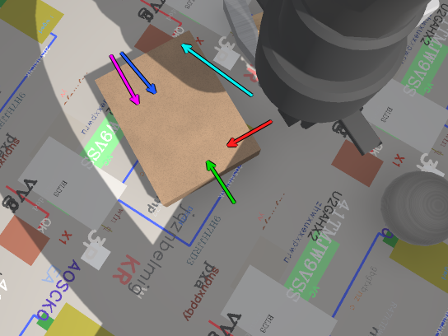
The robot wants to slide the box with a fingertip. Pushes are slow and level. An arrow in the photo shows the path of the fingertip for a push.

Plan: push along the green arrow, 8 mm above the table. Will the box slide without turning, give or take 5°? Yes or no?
Yes
